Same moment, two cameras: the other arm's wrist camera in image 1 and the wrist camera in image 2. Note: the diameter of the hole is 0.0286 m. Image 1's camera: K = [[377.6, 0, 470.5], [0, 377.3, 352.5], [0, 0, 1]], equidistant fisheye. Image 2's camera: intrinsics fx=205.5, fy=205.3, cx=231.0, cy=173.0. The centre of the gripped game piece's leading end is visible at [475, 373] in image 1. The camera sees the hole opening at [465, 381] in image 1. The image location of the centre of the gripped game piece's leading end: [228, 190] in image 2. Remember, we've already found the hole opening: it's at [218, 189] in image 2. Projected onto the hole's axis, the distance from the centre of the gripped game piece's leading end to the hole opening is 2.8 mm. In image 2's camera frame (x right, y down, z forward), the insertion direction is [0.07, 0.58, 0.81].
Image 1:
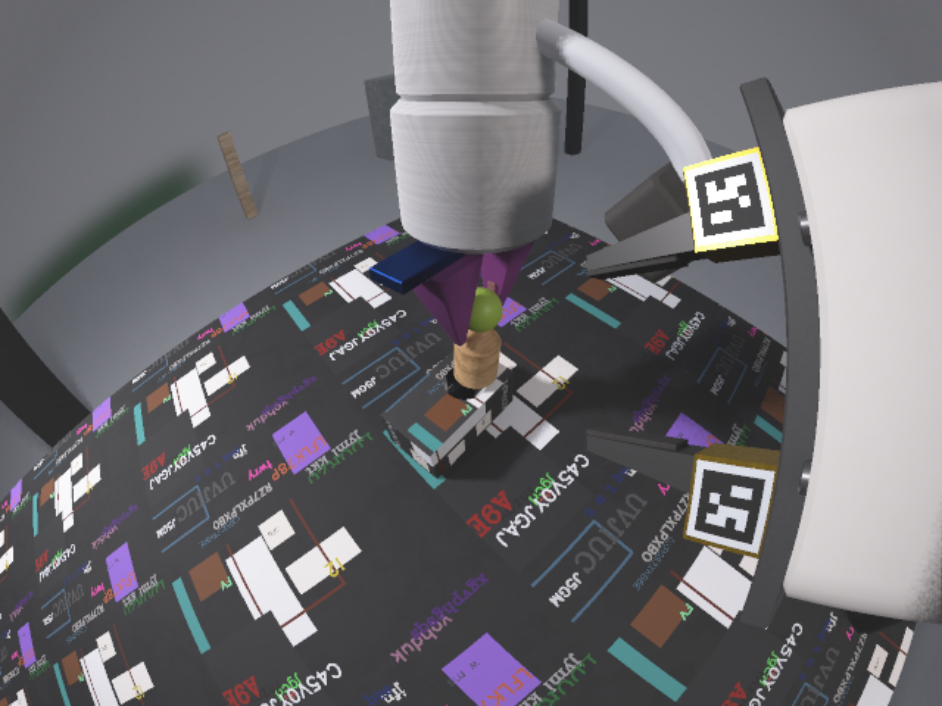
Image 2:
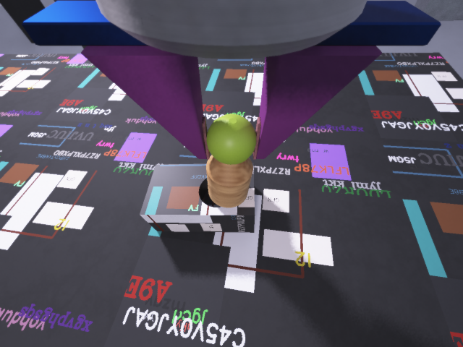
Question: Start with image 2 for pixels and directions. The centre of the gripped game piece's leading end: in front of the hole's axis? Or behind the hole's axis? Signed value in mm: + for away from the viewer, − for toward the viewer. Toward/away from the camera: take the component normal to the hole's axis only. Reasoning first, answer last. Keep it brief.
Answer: Image 2: leading end at [228, 190], hole at [218, 189]
Image 1: leading end at [475, 373], hole at [465, 381]
Let g be the gap along the axis, d the offset away from image 2's camera, and s the offset to the right in image 2
s ≈ 7.0 mm
In image 2 it looks -2.0 mm out along the axis: 0.53 g + 0.85 d - 0.04 s = -2.0
In image 1 it looks 6.9 mm across the axis (right is positive): -0.84 d + 0.54 s = 6.9
Solving: g = 2.7 mm, d = -3.7 mm
=> -3.7
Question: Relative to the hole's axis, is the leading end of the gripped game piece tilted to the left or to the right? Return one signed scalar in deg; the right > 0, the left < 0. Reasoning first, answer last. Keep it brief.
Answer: Leading end at [228, 190]
50 mm back along its center line: [231, 141]
If it were straight, that would be at [219, 139]
The difference has a component of 11.0 px to the right
At about 1.96 px/mm, that's 11.0 / 1.96 = 5.6 mm
Its top leans asin(5.6 / 50) = 6° that way, so its leading end points to the left
=> -6
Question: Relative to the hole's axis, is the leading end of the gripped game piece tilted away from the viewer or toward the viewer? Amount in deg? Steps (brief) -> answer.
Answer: If it were straight, the gripped game piece would be seen about 32° from end-on
It's seen about 30° from end-on
Its top leans 32 - 30 = 2° toward the viewer, so its leading end points away from the viewer
=> Away, 2°
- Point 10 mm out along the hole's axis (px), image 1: [464, 371]
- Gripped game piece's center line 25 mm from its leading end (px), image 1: [477, 344]
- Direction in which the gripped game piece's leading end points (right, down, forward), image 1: [-0.04, 0.72, 0.69]
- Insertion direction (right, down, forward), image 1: [0.05, 0.67, 0.74]
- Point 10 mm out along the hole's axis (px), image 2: [216, 182]
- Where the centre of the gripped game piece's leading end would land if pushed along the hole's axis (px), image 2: [228, 192]
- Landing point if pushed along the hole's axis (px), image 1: [475, 375]
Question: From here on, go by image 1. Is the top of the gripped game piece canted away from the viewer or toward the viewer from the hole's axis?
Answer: Away
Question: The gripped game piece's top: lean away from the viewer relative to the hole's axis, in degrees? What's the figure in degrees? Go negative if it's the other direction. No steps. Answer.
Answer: 4
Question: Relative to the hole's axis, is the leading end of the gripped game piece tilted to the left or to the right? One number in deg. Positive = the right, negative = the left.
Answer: -6
